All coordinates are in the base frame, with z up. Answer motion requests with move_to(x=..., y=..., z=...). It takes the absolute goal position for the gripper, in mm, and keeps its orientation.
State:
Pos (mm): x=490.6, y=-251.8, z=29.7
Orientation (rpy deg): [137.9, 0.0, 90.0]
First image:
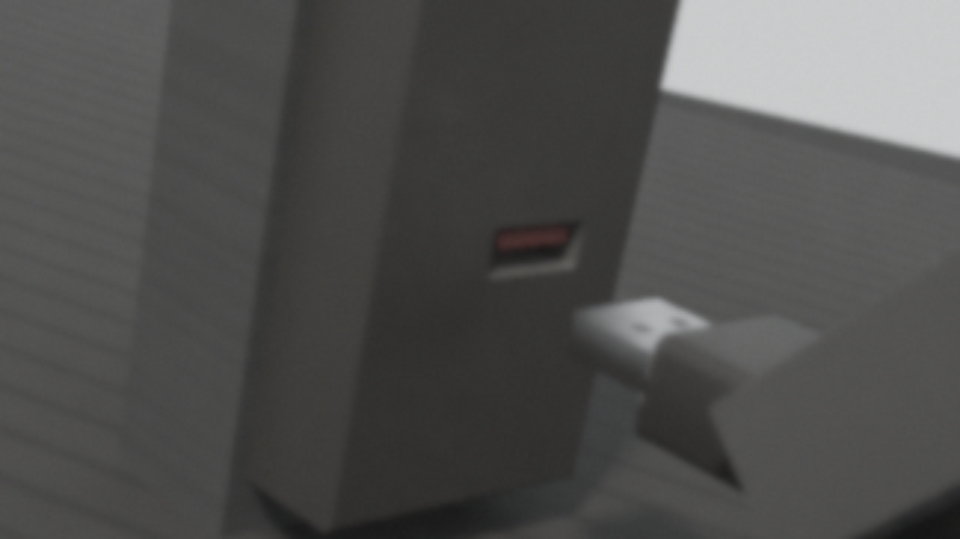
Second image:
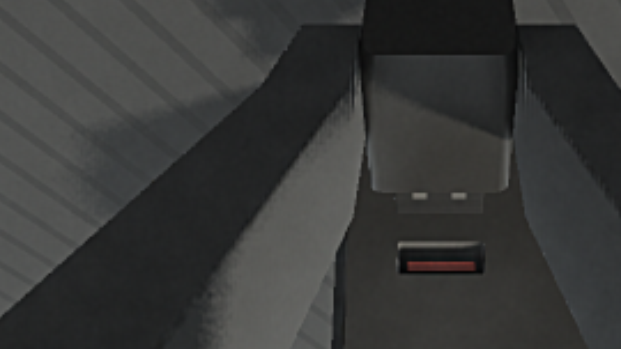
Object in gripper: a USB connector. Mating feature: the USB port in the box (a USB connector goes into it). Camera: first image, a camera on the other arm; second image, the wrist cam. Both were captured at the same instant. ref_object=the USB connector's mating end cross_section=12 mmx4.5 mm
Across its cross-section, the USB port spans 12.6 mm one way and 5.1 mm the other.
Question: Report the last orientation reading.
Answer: [137.9, 0.0, 90.0]
